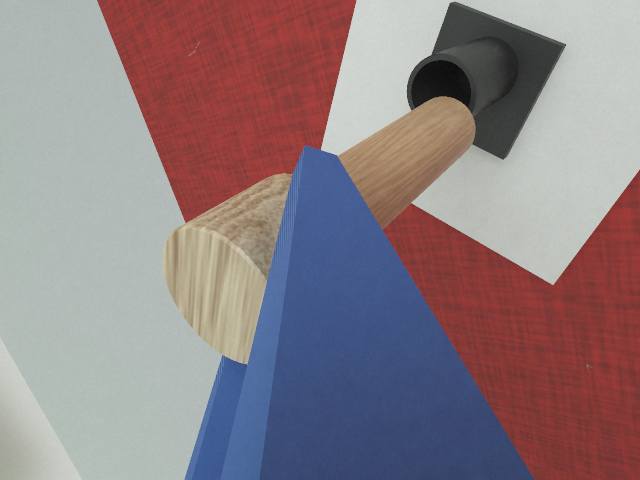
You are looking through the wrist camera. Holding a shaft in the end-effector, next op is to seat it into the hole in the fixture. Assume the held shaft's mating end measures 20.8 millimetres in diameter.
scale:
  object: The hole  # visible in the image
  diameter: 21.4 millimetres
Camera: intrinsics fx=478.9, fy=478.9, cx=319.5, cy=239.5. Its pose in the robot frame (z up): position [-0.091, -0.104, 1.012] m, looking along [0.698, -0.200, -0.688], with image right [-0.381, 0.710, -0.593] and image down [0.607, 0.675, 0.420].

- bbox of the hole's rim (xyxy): [411, 60, 471, 125]
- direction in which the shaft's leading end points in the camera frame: [0.55, -0.45, 0.70]
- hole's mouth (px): (440, 93)
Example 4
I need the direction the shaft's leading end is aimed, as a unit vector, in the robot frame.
[0.01, -0.05, -1.00]
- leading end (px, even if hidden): (444, 128)
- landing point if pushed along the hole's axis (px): (455, 121)
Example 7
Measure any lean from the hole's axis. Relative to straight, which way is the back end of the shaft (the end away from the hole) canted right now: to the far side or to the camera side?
Camera side
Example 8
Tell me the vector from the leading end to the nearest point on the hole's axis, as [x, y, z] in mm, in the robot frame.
[-4.3, -9.8, 0.0]
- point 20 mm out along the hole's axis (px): (412, 107)
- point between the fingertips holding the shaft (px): (283, 227)
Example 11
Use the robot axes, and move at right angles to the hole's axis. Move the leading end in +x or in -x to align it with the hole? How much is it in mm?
-x, 4.3 mm
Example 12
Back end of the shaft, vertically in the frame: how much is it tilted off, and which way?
2°, down
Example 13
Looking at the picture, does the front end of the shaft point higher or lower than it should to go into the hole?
higher
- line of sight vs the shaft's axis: 26°
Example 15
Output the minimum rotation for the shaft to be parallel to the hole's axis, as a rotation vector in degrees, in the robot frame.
[3, 1, 0]
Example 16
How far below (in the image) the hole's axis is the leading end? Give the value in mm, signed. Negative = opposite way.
+10.7
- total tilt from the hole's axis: 3°
